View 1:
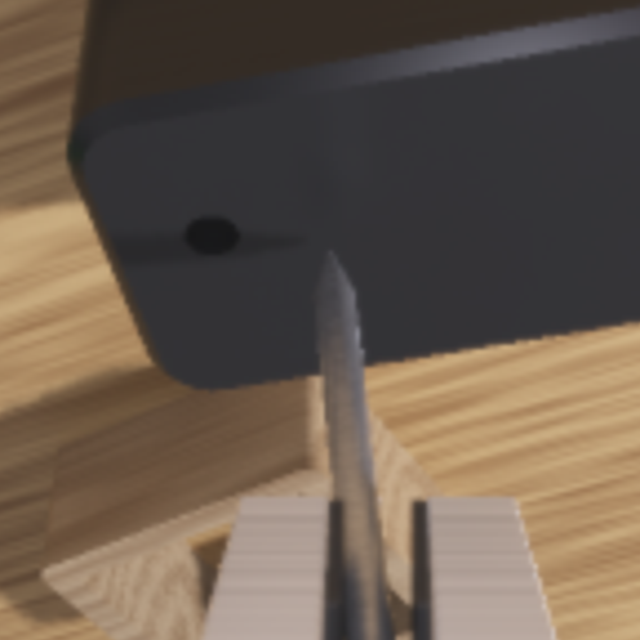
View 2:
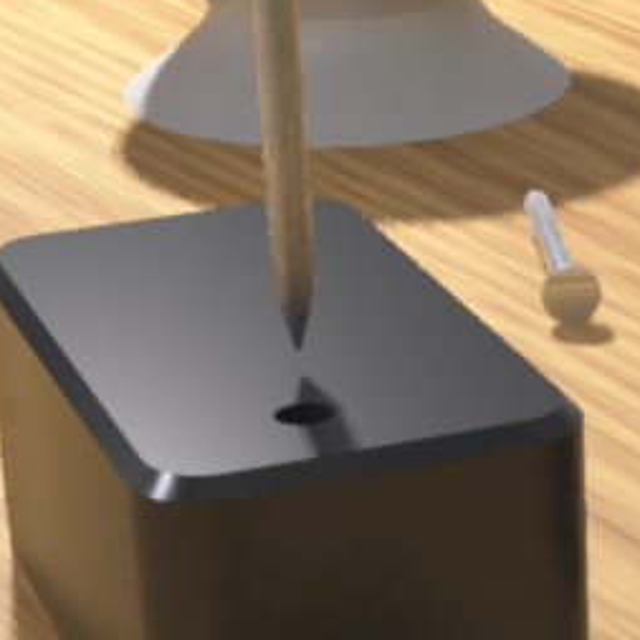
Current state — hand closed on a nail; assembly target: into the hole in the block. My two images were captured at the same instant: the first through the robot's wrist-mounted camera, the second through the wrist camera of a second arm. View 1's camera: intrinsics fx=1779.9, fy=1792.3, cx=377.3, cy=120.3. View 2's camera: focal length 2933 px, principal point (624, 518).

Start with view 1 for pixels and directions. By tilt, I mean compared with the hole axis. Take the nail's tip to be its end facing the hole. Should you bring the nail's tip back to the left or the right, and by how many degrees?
The right, 3°
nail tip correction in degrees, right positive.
3
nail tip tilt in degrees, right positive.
-3
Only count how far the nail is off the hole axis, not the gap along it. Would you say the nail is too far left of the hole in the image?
No
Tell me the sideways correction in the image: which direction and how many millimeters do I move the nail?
Left, 10.3 mm
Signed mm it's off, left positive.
-10.3 mm
